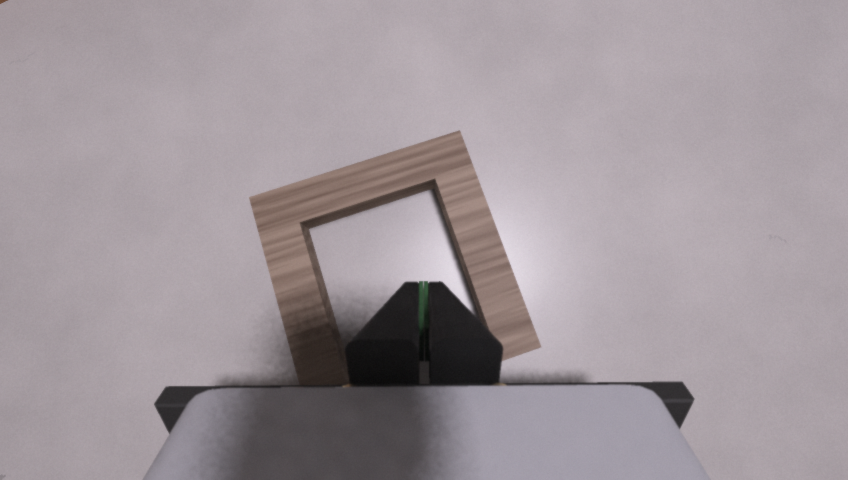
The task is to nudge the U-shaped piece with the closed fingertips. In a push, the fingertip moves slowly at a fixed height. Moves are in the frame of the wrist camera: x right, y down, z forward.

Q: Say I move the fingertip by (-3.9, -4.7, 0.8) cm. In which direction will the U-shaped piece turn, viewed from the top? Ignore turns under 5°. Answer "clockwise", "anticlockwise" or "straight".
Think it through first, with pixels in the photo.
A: The push goes from (423, 296) to (319, 165).
In the photo, it goes mostly up.
The center of mass is at (385, 250).
The push's line passes through the center of mass.
Pushing up, through the center of mass, slides it with almost no turn.
Answer: straight

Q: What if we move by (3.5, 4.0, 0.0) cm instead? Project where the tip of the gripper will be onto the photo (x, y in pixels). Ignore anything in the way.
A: (522, 410)
